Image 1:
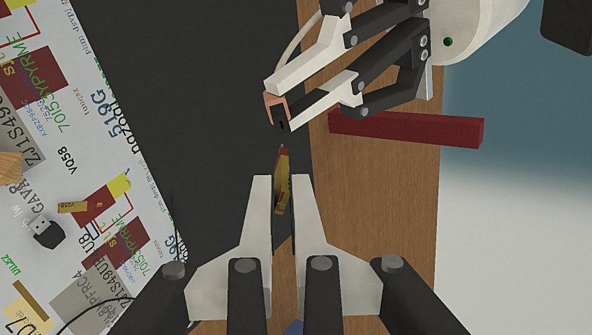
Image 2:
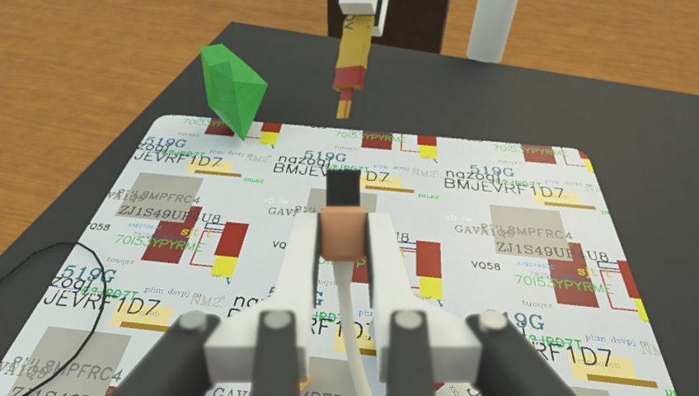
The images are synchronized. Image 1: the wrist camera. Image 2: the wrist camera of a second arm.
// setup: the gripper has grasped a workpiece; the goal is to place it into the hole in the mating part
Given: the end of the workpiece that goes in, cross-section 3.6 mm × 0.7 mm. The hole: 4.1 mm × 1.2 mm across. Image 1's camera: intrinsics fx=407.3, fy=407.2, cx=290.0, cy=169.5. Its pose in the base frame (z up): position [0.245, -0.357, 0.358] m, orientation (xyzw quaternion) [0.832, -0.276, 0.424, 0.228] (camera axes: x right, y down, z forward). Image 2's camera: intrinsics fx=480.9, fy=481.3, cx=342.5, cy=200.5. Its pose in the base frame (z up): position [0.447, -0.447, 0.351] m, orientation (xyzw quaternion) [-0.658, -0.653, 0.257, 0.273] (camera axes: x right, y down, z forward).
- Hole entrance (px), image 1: (281, 125)
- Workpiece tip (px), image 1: (280, 147)
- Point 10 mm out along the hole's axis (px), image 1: (285, 138)
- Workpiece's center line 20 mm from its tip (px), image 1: (281, 173)
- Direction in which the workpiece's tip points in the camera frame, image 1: [-0.03, -0.49, 0.87]
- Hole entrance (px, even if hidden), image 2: (342, 171)
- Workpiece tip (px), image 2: (342, 118)
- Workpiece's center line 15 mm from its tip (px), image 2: (351, 67)
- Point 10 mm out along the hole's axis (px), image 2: (342, 134)
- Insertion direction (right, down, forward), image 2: [0.00, 1.00, -0.08]
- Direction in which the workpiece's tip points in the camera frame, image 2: [-0.16, 0.97, -0.16]
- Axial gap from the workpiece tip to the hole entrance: 15.1 mm
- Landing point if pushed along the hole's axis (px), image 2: (342, 172)
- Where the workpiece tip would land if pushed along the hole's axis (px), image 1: (275, 127)
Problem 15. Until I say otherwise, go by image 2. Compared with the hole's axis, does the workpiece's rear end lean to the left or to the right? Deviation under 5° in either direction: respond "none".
Right
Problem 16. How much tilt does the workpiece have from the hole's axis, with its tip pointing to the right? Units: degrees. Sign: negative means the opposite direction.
-9
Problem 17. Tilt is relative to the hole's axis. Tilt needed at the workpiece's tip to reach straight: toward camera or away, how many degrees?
Away, 5°
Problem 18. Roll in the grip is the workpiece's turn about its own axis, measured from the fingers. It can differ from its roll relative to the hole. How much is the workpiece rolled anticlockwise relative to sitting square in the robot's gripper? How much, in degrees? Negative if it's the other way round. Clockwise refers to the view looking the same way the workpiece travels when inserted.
-18
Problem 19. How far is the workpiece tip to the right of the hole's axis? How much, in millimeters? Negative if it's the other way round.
-0.2
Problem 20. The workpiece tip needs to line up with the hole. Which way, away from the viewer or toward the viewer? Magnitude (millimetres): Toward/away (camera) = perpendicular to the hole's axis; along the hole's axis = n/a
Toward, 2.5 mm
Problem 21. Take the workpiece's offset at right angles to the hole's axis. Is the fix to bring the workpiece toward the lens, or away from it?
Toward the lens, 2.5 mm.
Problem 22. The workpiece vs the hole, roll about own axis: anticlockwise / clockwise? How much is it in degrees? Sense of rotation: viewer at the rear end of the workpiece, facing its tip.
Clockwise, 32°
